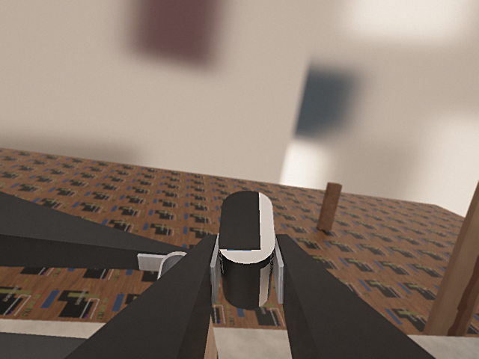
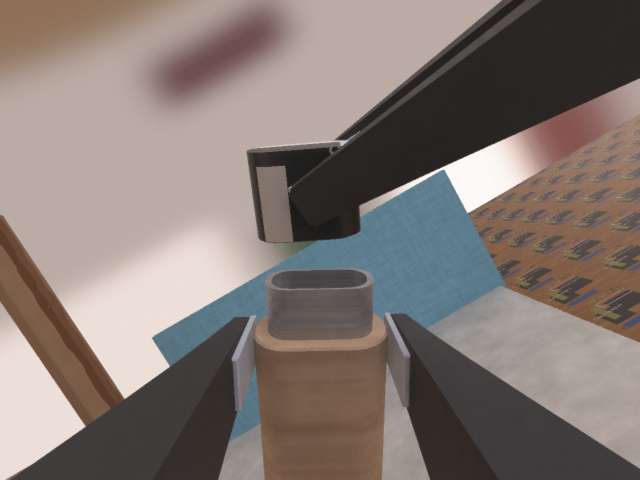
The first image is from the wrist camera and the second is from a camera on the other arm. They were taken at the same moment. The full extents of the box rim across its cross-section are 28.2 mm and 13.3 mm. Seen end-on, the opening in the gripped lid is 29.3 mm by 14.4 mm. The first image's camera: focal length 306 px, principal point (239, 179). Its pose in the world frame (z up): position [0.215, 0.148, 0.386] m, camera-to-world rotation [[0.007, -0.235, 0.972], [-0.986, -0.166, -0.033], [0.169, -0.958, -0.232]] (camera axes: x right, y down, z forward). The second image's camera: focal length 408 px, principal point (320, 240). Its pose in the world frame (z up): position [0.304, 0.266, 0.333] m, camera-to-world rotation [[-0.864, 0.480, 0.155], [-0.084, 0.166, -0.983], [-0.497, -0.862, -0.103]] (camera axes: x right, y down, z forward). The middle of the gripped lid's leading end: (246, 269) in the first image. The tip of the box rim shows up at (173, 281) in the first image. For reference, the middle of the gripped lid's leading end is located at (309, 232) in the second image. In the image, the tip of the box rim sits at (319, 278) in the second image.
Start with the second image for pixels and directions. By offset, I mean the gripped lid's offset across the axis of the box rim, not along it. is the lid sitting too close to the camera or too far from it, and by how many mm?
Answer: too far from the camera, 30 mm
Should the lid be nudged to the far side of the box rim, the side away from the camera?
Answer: No
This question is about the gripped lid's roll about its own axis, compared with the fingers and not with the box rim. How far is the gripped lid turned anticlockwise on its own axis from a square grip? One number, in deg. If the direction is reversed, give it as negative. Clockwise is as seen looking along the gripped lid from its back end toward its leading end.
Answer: -1
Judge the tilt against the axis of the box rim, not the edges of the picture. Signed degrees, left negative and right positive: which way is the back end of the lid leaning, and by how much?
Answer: -4°
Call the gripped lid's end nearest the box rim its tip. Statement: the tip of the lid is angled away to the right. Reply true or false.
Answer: true
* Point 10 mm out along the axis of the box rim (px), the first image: (169, 268)
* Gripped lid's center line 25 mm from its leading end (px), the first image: (246, 227)
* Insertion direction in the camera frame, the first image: [0.01, 0.73, 0.68]
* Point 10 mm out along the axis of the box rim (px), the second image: (318, 242)
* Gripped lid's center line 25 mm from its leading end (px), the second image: (302, 154)
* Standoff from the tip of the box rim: 3 mm
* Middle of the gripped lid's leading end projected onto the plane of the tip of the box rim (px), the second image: (309, 242)
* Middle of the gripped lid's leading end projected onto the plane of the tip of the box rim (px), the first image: (246, 274)
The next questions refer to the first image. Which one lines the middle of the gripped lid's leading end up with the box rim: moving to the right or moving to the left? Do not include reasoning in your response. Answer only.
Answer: Left
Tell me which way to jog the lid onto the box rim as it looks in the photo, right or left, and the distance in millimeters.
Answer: Left, 30 millimeters
